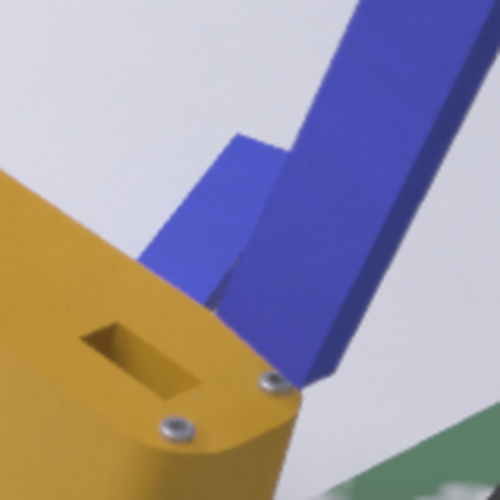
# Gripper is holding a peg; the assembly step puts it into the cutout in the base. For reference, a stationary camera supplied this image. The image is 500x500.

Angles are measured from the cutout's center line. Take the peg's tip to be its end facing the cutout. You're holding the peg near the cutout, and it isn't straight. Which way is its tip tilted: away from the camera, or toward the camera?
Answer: away

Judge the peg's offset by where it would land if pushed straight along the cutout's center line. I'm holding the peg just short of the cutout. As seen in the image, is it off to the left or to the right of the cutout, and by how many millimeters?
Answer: To the right, 15.3 mm

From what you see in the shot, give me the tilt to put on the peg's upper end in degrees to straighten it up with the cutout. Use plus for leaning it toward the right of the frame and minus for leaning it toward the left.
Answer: -7.6°
